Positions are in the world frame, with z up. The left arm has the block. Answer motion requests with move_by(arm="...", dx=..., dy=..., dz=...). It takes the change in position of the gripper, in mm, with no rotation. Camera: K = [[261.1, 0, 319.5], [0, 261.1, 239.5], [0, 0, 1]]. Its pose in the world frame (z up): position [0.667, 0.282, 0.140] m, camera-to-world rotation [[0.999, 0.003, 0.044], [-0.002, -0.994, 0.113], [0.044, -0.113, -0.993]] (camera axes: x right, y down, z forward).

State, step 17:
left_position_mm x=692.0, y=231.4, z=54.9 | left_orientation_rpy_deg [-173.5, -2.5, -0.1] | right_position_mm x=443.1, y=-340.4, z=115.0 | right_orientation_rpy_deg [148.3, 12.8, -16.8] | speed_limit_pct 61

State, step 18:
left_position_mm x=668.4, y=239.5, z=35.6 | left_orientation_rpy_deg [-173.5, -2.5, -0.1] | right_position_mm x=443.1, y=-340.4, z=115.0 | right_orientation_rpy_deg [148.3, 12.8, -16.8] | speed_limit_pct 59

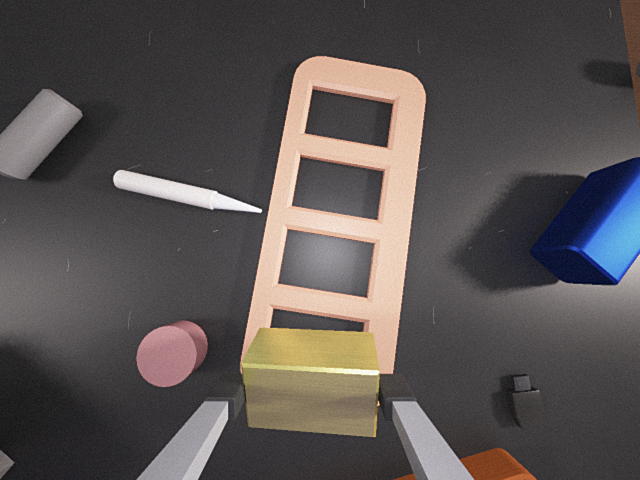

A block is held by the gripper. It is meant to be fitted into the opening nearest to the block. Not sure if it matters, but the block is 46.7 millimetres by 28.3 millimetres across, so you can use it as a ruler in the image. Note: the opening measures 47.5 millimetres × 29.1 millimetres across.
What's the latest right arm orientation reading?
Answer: [148.3, 12.8, -16.8]
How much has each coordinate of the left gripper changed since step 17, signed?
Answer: x=-23.6, y=8.1, z=-19.3
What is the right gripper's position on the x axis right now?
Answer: 443.1
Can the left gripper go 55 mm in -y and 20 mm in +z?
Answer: move_by(arm="left", dx=0.0, dy=-55.0, dz=20.0)
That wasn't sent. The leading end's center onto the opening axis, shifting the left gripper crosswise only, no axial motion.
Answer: move_by(arm="left", dx=-0.3, dy=-0.2, dz=0.0)
